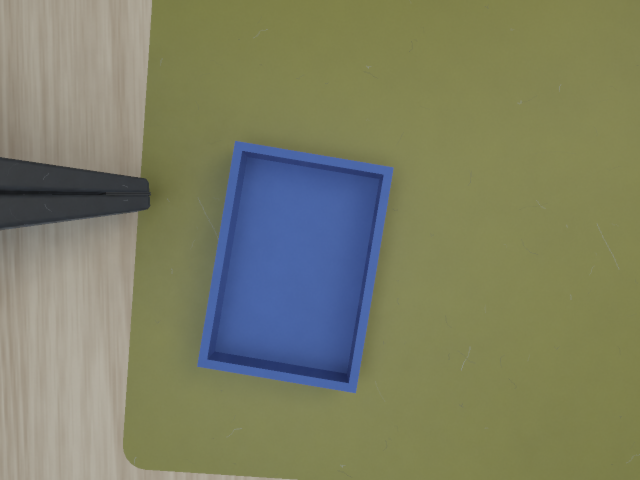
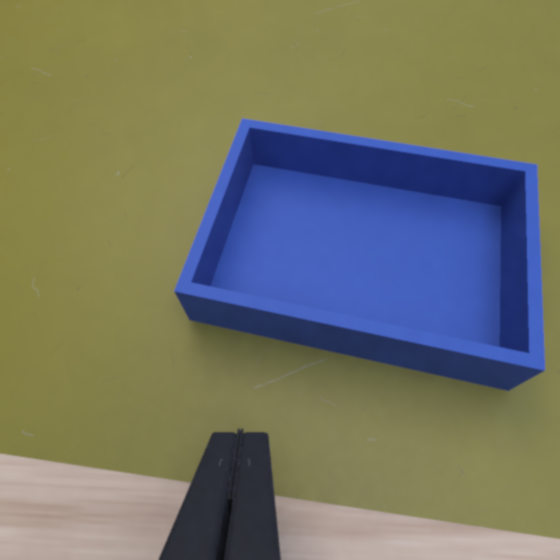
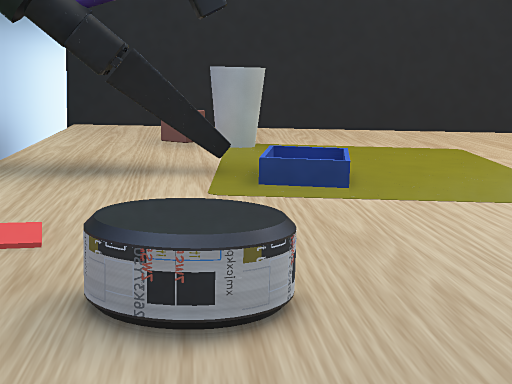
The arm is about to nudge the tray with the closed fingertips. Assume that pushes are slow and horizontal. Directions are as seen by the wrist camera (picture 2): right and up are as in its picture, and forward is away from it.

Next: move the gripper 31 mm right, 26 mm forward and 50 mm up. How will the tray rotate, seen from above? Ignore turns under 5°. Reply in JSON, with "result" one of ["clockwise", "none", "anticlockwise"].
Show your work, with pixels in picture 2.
The push goes from [242, 453] to [347, 264].
In picture 2, it goes mostly up.
The center of mass is at [361, 248]. Projected to the push's height, it's at [366, 230].
The push's line passes through the center of mass.
Pushing up, through the center of mass, slides it with almost no turn.
Answer: {"result": "none"}

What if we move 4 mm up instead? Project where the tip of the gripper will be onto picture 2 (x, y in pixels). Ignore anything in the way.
[242, 436]

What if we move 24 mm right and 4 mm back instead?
[337, 459]
